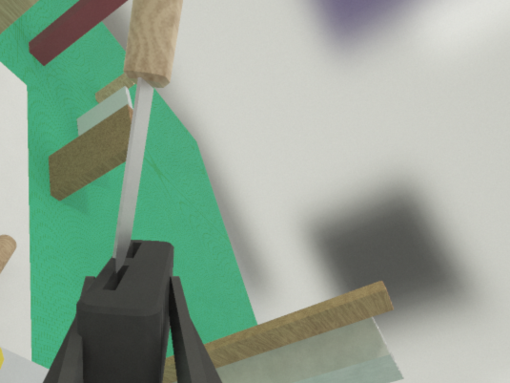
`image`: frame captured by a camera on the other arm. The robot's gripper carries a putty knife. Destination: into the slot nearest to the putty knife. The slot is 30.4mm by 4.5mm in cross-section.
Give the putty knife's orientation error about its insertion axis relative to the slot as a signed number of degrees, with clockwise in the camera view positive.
3°
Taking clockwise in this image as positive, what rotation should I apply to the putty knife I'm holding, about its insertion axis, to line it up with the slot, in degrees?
-3°
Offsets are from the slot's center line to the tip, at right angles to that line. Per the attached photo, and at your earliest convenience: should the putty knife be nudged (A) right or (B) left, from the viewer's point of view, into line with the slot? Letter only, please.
B
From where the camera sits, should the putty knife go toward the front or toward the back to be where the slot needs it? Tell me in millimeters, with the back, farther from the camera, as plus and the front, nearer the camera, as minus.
-7 mm
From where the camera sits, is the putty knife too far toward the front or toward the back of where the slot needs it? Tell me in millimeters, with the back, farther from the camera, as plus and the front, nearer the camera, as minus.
+7 mm
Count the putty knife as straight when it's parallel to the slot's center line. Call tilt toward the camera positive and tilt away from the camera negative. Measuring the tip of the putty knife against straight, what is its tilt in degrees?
-2°
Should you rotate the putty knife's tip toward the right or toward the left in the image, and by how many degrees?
Toward the right, 7°
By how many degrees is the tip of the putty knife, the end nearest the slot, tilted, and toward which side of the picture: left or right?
7° to the left
